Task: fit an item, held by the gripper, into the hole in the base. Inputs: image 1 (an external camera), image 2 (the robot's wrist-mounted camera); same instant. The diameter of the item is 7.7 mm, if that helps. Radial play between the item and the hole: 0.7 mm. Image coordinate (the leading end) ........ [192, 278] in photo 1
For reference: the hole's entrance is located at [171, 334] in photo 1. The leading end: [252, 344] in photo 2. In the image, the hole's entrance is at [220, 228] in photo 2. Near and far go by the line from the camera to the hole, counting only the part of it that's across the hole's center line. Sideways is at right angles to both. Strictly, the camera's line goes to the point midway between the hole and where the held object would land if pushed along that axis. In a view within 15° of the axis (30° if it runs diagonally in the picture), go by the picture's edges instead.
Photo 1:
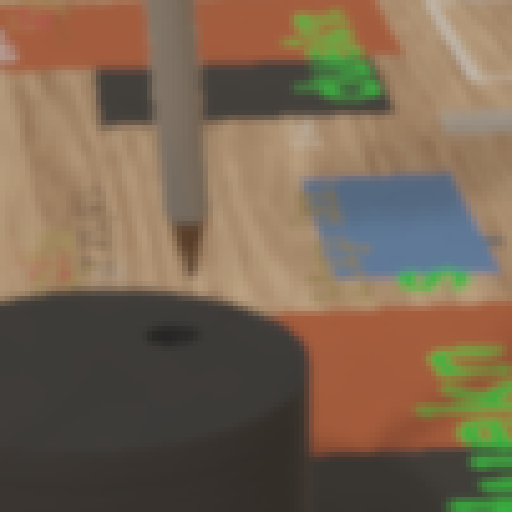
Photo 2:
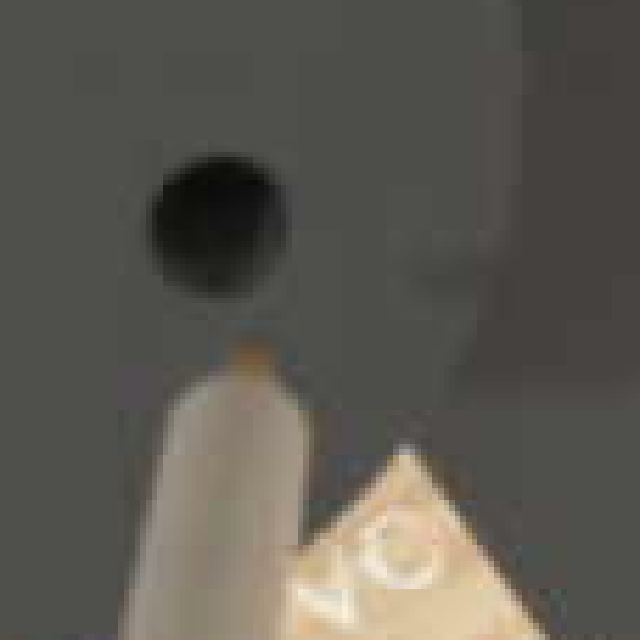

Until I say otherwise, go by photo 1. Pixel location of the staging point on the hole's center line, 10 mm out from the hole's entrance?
[169, 279]
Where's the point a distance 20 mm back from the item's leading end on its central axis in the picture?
[183, 173]
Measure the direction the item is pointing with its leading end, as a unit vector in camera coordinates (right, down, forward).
[0.07, 0.78, 0.62]
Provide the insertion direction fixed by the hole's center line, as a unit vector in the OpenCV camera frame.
[0.03, 0.89, 0.46]
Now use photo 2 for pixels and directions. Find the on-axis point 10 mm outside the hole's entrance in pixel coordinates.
[239, 280]
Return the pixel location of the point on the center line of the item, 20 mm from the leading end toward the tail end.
[227, 497]
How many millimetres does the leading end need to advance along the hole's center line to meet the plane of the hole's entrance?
10.5 mm
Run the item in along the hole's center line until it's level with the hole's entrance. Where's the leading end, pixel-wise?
[232, 287]
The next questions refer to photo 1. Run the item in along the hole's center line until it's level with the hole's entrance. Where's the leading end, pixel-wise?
[193, 336]
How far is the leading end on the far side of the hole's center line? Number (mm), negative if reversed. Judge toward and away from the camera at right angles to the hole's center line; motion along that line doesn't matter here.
-1.3
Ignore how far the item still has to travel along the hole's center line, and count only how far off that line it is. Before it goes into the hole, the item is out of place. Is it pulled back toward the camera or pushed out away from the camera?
Pulled back
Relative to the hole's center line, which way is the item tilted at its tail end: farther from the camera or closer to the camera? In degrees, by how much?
11° closer
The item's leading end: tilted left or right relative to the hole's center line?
right
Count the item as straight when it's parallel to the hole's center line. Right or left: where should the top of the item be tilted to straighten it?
right
